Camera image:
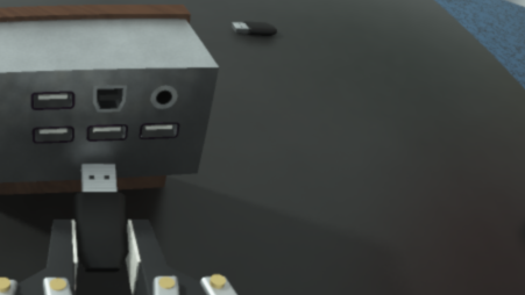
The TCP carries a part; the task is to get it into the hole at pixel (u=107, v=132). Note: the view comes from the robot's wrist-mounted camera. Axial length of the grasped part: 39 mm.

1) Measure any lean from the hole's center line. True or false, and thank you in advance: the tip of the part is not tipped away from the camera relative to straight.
True
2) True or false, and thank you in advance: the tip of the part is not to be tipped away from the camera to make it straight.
False
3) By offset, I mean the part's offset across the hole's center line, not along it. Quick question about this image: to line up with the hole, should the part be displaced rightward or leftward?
It should be displaced rightward.
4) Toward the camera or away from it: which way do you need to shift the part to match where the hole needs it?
Toward
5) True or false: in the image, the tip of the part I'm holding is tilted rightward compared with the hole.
True
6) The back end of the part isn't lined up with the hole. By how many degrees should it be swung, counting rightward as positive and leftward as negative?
+7.0°
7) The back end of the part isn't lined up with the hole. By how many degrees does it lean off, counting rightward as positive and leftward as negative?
-7.0°
